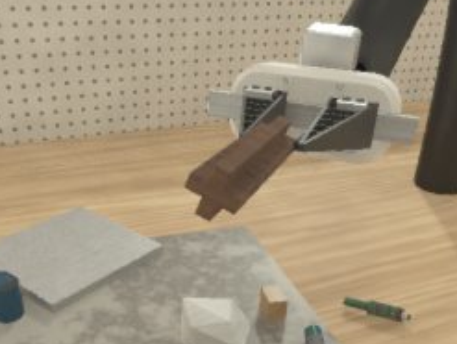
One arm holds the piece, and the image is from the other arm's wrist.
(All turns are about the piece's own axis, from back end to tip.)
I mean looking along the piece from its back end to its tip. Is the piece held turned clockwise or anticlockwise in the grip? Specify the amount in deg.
19° anticlockwise
